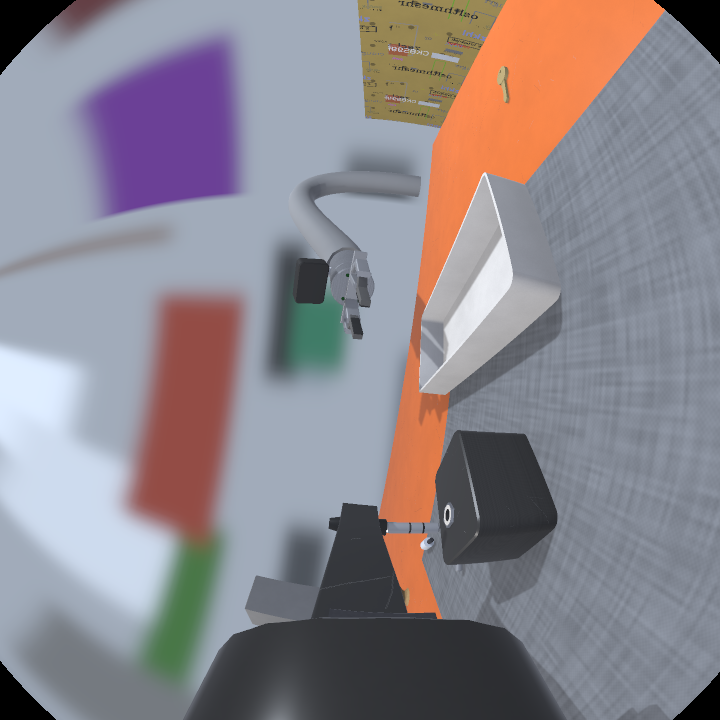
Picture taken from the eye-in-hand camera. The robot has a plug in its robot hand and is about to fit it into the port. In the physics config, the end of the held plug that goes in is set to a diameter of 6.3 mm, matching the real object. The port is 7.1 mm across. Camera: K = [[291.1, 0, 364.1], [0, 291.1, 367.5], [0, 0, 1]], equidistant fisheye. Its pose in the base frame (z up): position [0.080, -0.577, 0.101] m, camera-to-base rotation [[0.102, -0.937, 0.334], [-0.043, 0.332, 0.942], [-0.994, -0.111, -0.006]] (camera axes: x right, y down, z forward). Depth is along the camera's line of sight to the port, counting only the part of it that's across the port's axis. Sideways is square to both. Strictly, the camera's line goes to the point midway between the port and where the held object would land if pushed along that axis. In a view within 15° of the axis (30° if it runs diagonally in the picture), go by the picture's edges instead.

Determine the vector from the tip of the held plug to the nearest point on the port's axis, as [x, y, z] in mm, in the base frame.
[8.0, -3.1, 0.0]
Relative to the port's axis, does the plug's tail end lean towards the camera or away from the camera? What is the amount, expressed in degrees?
2° towards
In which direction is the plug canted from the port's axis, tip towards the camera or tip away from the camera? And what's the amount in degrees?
2° away
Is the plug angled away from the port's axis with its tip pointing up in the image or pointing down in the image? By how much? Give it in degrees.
1° up
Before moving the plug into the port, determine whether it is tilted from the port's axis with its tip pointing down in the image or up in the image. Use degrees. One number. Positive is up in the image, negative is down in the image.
1
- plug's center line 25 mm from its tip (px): [394, 527]
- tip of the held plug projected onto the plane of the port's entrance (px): [444, 527]
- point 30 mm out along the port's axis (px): [393, 513]
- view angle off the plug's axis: 70°
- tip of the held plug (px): [438, 527]
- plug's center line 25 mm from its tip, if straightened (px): [394, 526]
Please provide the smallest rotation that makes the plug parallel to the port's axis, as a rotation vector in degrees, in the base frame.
[-3, 1, 0]
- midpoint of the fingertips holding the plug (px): [357, 523]
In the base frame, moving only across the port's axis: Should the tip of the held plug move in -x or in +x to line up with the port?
+x
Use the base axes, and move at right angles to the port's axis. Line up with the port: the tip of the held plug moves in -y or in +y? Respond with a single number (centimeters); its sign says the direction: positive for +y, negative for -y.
-0.31
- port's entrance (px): [447, 515]
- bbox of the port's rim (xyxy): [445, 508, 449, 521]
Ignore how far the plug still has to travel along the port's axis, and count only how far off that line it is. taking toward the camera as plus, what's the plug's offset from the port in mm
-4.4 mm
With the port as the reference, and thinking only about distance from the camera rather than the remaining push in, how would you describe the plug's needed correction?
Closer to the camera
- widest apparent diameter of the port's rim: 12 px
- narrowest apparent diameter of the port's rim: 4 px
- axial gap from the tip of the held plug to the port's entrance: 0.35 cm
